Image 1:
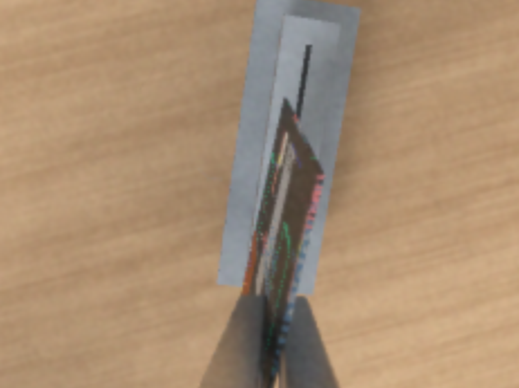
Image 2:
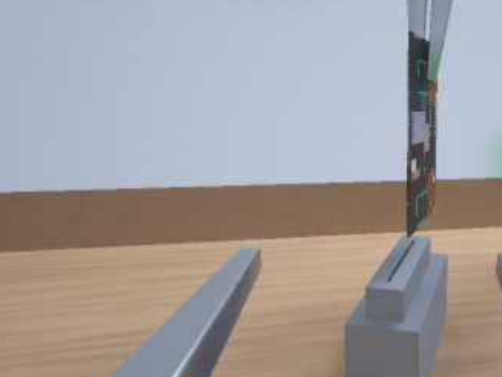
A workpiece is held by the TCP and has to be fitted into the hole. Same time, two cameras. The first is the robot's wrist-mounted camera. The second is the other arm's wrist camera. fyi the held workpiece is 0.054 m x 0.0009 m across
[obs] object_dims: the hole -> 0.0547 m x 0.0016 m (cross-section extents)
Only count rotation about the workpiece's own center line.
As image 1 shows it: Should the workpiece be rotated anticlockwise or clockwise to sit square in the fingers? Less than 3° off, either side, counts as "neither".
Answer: anticlockwise
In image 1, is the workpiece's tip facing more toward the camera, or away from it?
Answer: away
